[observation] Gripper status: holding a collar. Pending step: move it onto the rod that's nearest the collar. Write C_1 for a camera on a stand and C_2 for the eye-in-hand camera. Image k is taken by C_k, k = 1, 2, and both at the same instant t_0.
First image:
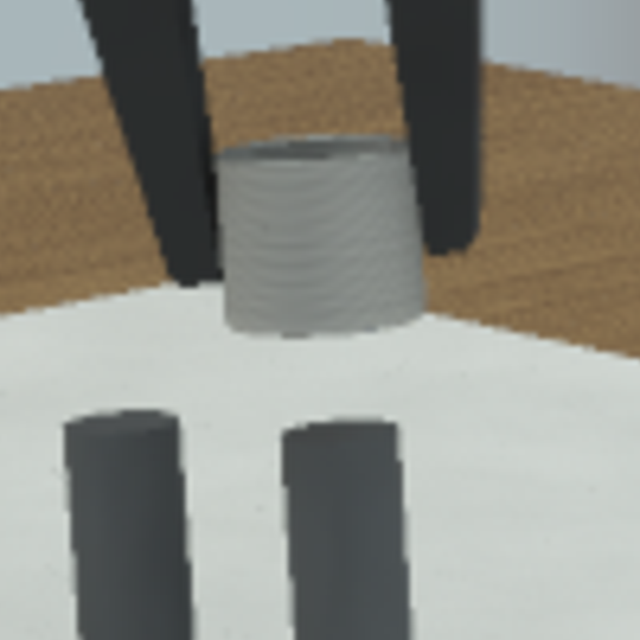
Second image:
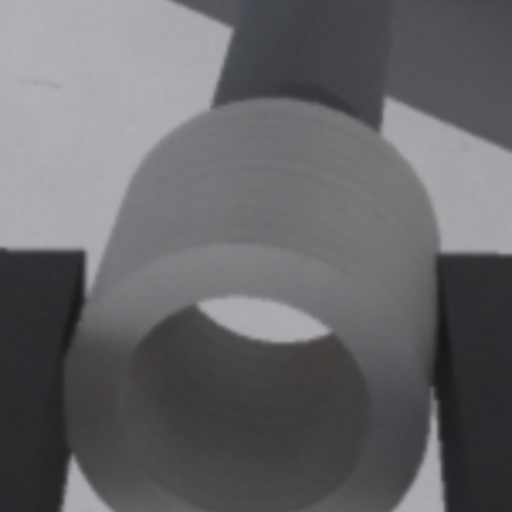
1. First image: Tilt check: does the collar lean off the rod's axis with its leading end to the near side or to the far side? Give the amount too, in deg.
0 degrees

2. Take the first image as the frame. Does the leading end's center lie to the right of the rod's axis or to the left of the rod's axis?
left

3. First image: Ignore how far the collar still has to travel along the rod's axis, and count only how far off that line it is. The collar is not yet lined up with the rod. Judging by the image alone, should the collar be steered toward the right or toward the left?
Toward the right

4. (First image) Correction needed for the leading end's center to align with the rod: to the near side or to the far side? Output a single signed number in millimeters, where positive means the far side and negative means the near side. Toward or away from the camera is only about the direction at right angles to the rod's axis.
+0.6

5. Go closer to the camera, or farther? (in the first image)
Farther.
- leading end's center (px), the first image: (326, 319)
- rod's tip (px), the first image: (339, 431)
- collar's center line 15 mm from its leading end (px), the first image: (318, 201)
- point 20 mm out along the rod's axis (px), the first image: (329, 275)
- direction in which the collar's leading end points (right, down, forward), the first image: [0.04, 0.98, 0.18]
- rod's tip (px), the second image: (287, 162)
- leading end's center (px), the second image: (278, 244)
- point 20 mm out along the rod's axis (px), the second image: (262, 289)
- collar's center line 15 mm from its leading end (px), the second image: (256, 354)
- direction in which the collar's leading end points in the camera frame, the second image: [0.06, -0.27, 0.96]
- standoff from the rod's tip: 14.6 mm
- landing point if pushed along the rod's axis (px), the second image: (295, 155)
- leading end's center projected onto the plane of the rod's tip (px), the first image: (333, 432)
